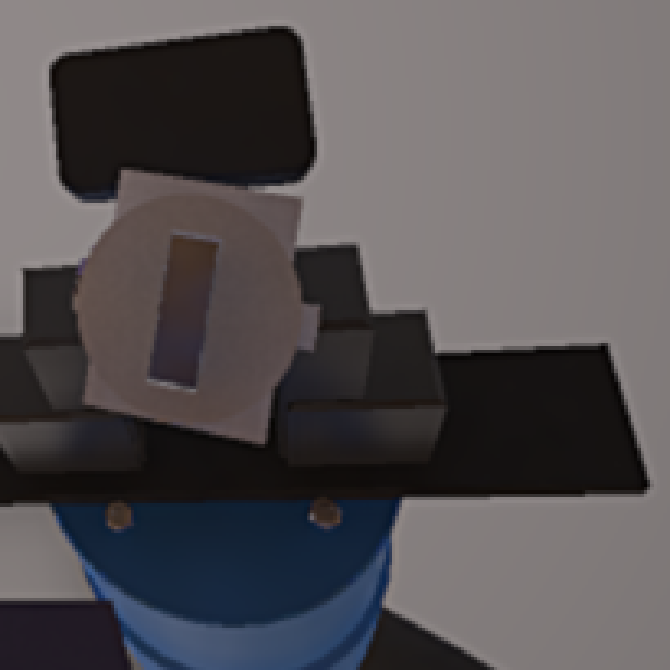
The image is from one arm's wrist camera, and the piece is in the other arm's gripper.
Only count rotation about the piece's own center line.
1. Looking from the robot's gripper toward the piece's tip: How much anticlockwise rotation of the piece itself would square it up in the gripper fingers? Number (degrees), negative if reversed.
-15.2
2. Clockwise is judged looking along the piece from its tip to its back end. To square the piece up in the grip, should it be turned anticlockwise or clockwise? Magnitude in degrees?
15.2° anticlockwise
